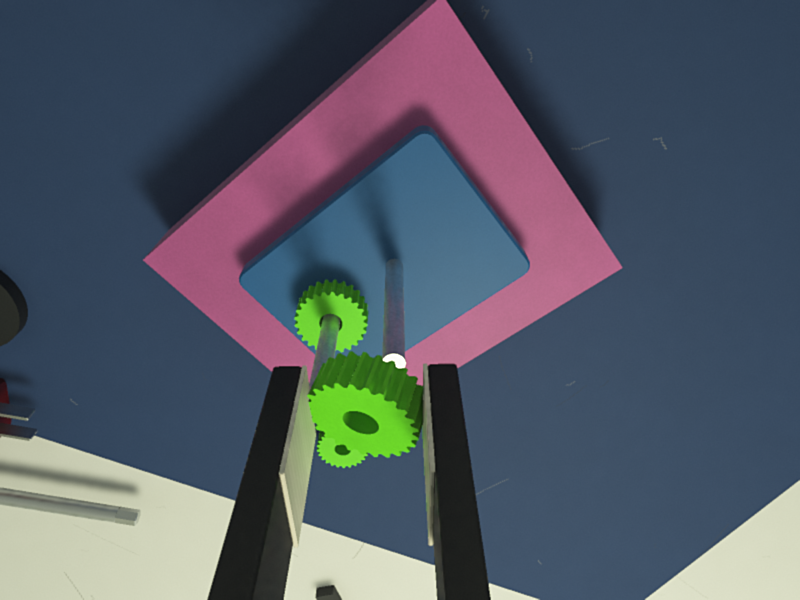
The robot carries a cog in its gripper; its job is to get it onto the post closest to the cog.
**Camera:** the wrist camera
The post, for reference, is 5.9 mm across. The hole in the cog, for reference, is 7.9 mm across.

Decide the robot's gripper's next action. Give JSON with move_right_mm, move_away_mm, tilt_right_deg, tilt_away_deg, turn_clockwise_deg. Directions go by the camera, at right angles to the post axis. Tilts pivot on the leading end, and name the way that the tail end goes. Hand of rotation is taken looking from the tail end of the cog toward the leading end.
{"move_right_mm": 4.6, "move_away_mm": 7.3, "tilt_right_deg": 15, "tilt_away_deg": -13, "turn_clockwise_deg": 0}

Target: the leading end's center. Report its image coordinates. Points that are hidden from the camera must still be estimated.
(373, 390)

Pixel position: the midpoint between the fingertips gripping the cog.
(367, 400)

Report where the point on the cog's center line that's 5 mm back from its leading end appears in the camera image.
(365, 408)

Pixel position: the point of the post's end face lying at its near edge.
(394, 354)

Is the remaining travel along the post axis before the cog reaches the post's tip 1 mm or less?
No

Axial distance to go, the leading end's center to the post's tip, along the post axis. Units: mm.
19 mm

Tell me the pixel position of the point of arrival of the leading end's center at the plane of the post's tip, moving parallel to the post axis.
(375, 339)

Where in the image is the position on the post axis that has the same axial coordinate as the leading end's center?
(393, 416)
